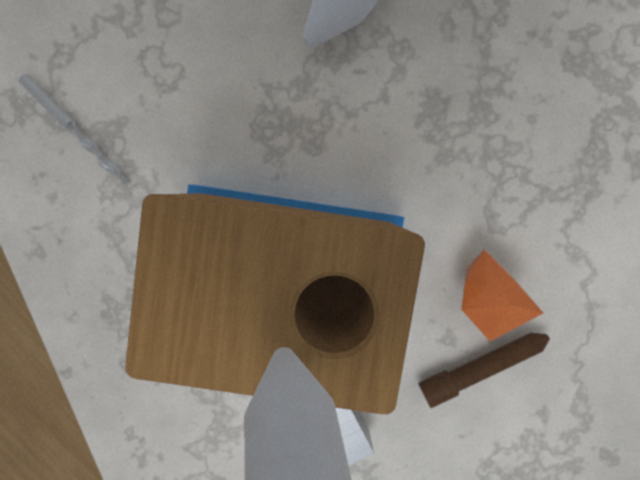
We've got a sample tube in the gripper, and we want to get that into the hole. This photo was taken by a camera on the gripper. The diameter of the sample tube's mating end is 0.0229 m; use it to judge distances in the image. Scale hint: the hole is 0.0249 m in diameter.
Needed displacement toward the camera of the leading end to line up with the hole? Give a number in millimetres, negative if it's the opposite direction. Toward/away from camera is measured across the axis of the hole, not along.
10.2
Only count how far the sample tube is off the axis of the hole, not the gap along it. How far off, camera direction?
10.2 mm too far from the camera.
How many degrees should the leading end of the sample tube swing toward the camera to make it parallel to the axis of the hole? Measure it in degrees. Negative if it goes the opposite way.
-24
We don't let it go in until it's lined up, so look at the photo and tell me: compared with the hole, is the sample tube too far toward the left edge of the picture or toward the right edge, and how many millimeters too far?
Toward the left edge, 14.5 mm
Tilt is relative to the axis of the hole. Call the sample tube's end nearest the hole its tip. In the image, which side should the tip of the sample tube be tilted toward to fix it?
Right
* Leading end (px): (283, 354)
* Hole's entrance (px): (334, 316)
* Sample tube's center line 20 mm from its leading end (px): (290, 413)
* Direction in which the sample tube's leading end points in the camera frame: [-0.16, -0.51, 0.85]
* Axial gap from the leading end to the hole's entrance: 8.1 mm
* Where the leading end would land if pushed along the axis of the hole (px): (285, 344)
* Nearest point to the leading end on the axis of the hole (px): (335, 324)
